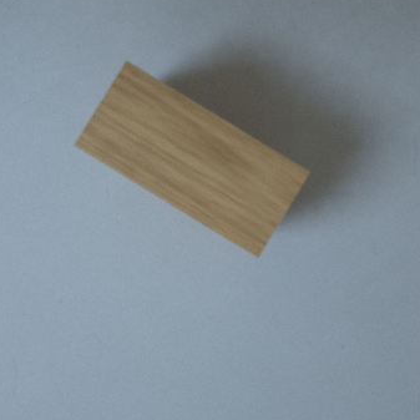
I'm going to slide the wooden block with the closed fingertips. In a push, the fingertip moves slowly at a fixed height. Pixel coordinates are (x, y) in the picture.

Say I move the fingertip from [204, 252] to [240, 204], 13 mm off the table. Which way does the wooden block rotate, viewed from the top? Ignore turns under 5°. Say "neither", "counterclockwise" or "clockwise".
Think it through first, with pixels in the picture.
In the picture, it goes mostly up.
The center of mass is at [191, 161].
The push's line passes right of the center of mass.
Pushing up, right of the center of mass, turns it counterclockwise.
Answer: counterclockwise
